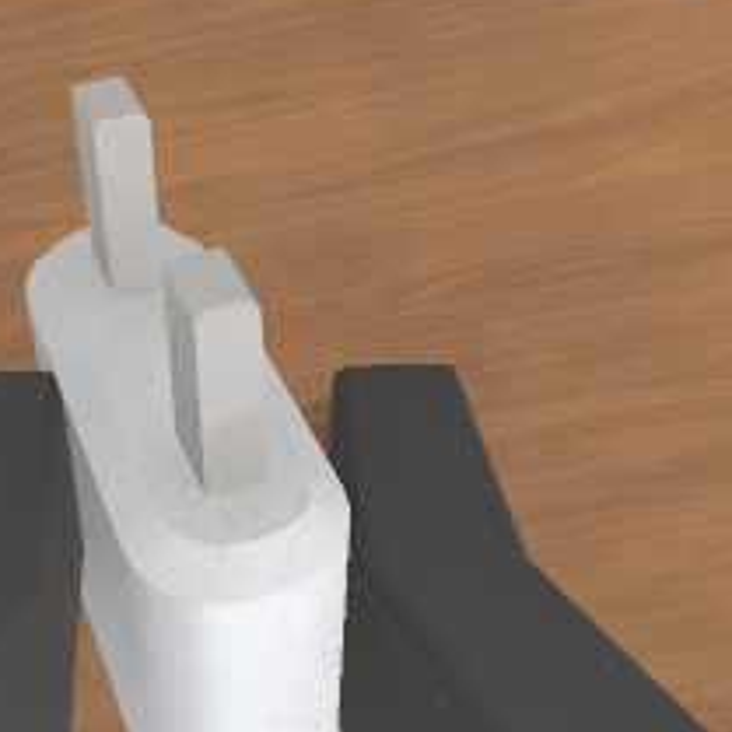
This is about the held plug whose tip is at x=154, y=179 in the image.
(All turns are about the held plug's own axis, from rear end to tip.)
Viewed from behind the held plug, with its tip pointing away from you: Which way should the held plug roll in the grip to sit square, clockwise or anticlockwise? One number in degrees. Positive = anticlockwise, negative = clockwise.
17.6
